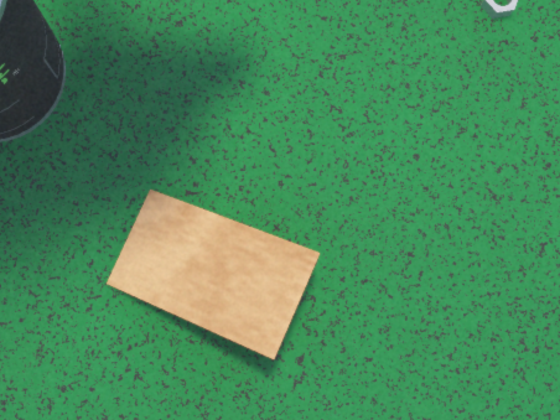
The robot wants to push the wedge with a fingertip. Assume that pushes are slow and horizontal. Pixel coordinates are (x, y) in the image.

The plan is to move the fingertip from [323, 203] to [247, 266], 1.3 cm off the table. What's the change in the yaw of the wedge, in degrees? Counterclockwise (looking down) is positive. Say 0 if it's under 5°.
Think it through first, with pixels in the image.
In the image, it goes mostly left.
The center of mass is at [233, 281].
The push's line passes through the center of mass.
Pushing left, through the center of mass, slides it with almost no turn.
Answer: 0
